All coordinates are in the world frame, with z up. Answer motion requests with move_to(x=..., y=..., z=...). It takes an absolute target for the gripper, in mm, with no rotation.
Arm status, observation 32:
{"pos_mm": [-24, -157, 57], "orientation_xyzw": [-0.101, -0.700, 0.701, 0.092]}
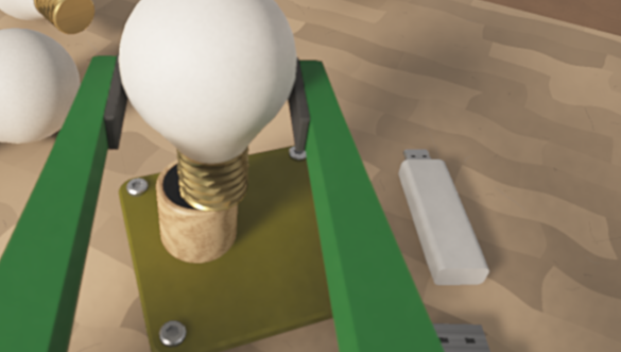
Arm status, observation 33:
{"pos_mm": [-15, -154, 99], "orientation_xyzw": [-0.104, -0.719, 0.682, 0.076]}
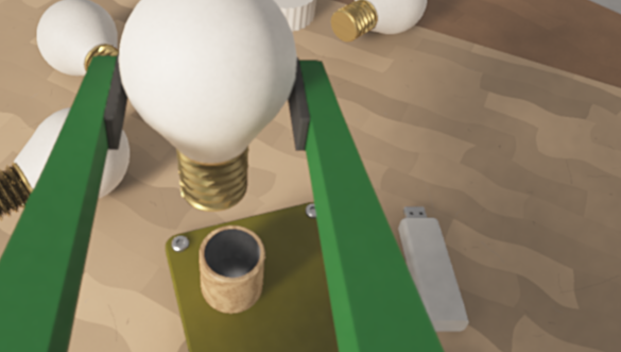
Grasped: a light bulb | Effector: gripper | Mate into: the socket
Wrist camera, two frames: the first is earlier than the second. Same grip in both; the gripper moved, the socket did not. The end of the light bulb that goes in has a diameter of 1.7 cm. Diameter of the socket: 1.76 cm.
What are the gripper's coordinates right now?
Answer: [-15, -154, 99]

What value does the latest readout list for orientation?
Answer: [-0.104, -0.719, 0.682, 0.076]

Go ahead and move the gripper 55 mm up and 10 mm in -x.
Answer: move_to(x=-25, y=-154, z=154)

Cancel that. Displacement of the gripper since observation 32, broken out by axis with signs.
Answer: [9, 3, 42]
